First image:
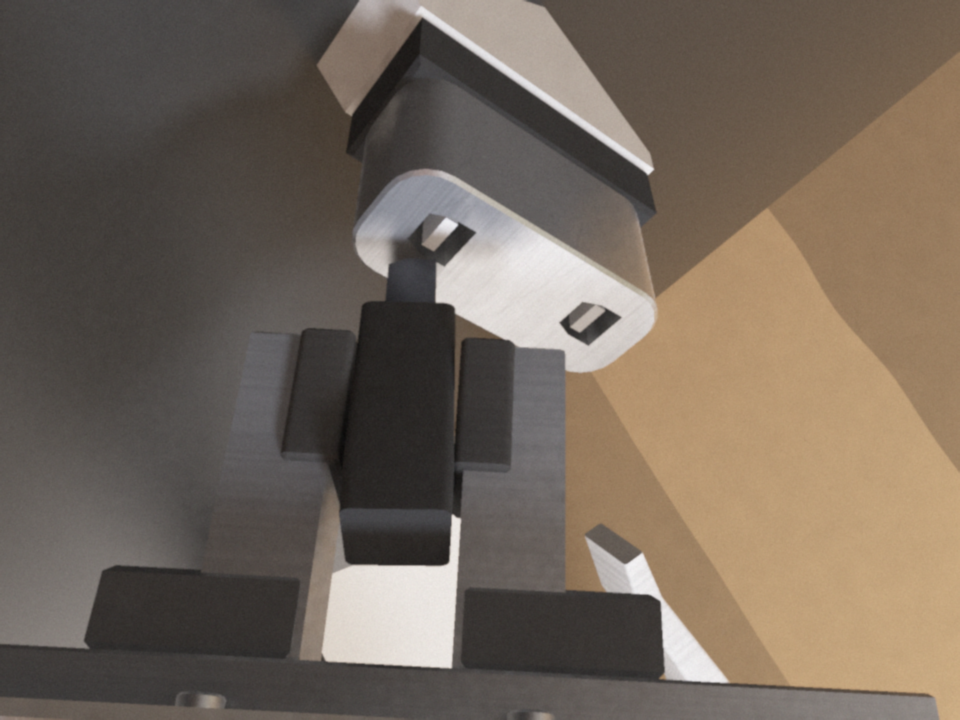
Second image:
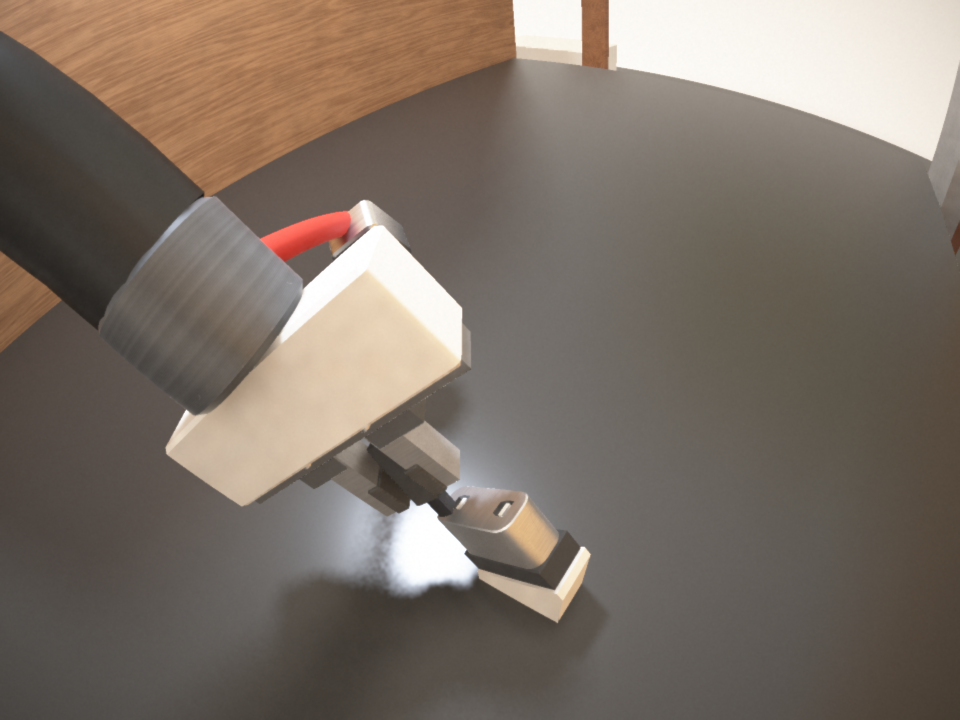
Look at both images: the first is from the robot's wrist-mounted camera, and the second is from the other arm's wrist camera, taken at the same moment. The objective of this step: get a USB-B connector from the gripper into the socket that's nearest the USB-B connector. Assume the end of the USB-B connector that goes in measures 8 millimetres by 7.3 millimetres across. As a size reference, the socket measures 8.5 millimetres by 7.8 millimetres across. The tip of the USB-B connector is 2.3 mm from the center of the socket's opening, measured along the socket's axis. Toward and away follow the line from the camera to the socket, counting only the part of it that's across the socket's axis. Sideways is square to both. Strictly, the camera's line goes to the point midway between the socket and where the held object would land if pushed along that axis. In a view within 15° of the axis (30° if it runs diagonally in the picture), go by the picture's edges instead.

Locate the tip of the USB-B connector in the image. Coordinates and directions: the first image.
(412, 277)
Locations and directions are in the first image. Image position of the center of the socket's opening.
(439, 238)
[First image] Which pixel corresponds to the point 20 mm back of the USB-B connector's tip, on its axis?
(406, 372)
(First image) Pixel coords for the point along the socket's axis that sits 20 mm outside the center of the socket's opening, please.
(436, 331)
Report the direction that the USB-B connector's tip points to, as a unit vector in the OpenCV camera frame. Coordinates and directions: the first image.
[-0.02, -0.73, 0.69]
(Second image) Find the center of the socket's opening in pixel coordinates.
(460, 502)
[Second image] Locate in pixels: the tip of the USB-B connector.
(447, 510)
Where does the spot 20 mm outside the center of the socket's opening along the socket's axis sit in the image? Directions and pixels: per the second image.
(433, 472)
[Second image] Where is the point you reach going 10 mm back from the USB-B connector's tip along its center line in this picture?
(434, 496)
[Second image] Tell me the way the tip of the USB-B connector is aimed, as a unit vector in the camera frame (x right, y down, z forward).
[0.57, 0.77, 0.30]
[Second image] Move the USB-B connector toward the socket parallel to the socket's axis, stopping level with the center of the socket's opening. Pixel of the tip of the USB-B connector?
(450, 513)
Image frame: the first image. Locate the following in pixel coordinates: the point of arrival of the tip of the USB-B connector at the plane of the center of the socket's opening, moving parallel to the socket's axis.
(413, 267)
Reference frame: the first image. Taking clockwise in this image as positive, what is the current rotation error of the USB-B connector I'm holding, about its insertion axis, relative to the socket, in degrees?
-34.3°
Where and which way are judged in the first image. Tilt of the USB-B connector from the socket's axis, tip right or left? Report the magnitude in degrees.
0.0°
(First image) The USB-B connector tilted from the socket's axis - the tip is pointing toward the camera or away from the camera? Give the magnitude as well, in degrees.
0.0°
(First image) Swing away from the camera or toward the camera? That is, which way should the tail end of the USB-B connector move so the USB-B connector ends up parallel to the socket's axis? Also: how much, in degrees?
0.0°
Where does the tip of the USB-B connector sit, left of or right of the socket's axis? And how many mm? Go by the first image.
3.8 mm left
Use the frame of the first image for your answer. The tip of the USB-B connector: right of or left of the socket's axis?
Left
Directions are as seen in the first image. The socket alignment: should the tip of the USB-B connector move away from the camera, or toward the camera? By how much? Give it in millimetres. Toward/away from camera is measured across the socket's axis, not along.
6.2 mm toward
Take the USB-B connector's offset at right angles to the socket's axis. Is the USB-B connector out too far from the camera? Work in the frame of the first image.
Yes
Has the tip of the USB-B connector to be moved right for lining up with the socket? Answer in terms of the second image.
Yes
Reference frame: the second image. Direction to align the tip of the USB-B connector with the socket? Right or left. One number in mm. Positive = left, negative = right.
-6.8
